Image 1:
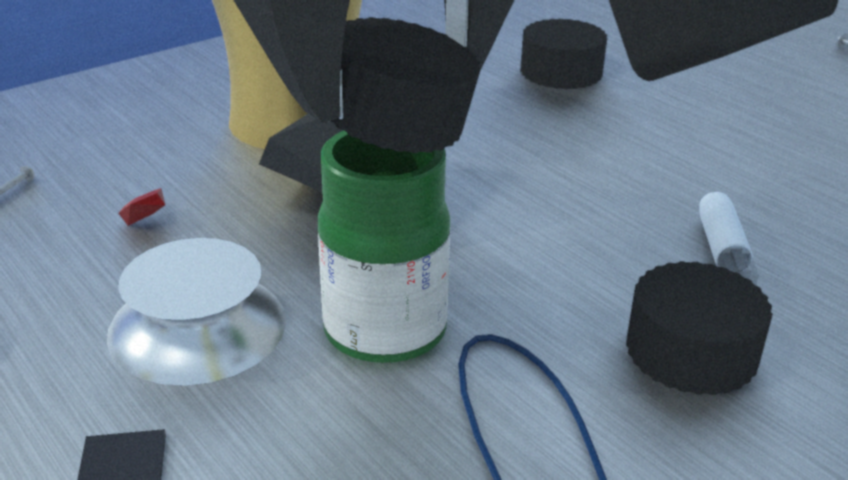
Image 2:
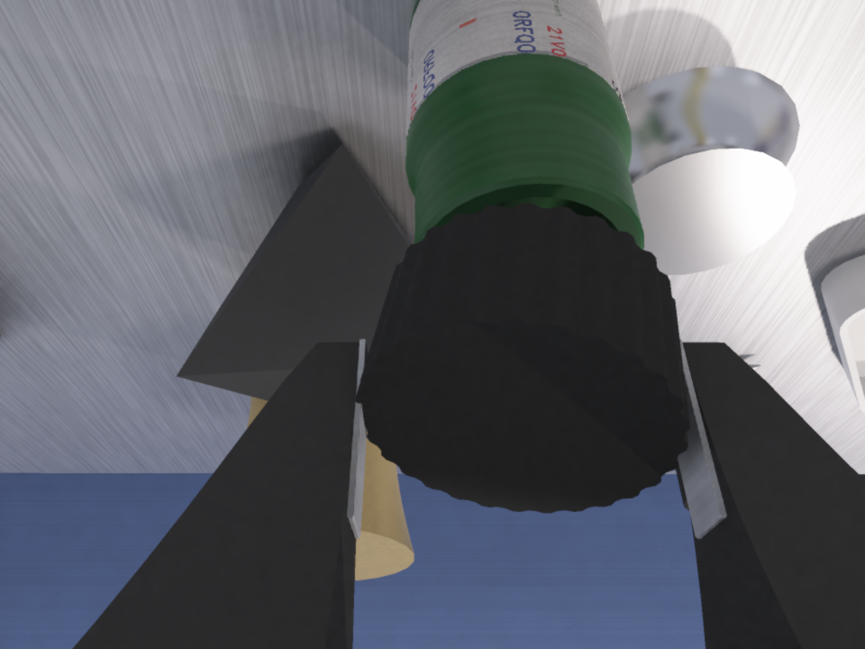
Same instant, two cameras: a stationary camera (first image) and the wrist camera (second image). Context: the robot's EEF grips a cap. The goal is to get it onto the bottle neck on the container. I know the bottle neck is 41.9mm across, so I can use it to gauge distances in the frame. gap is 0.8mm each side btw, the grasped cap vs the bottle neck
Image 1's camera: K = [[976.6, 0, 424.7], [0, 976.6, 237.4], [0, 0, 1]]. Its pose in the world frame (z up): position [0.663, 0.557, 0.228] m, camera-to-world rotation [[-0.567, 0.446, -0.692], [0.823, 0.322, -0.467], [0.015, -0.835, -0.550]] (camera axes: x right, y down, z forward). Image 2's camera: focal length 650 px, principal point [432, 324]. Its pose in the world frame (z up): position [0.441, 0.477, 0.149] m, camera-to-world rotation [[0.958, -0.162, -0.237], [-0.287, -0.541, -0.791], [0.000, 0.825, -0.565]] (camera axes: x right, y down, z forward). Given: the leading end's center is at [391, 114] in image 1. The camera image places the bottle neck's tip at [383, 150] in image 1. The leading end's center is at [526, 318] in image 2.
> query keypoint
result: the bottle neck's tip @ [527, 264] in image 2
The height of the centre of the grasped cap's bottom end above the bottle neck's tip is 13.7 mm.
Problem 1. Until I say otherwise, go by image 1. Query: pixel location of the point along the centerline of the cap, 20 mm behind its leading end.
[405, 59]
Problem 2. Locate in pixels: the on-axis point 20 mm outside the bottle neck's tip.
[383, 95]
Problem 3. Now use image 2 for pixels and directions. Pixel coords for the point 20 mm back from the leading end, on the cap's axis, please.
[516, 415]
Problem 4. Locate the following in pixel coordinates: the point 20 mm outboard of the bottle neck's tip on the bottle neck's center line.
[537, 357]
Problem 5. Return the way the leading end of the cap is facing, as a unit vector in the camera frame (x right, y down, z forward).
[0.17, -0.72, 0.67]
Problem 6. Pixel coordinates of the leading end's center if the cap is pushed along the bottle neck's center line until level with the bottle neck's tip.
[520, 255]
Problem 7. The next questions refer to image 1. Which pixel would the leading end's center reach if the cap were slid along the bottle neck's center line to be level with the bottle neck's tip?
[391, 151]
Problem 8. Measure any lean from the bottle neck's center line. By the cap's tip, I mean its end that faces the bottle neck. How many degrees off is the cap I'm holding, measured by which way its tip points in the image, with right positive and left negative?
-13°
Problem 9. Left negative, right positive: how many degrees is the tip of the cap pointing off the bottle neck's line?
-13°
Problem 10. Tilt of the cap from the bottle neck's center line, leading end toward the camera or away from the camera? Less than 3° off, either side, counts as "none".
none
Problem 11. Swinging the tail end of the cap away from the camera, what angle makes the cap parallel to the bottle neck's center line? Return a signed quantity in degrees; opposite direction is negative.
1
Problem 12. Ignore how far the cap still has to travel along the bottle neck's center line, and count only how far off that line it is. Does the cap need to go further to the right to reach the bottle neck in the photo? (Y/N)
N
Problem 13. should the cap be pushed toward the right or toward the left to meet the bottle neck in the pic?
toward the left
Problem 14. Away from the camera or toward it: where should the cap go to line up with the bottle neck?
Away from it
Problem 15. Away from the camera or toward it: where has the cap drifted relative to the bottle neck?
Toward it
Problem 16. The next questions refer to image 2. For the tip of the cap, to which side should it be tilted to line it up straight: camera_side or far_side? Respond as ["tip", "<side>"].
["tip", "camera_side"]
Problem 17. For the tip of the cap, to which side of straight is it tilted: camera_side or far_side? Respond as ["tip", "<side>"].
["tip", "far_side"]
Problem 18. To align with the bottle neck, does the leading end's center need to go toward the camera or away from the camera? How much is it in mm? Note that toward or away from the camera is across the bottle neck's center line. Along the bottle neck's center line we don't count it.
Away, 2.7 mm
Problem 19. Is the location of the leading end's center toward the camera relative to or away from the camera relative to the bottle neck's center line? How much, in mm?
Toward, 2.7 mm
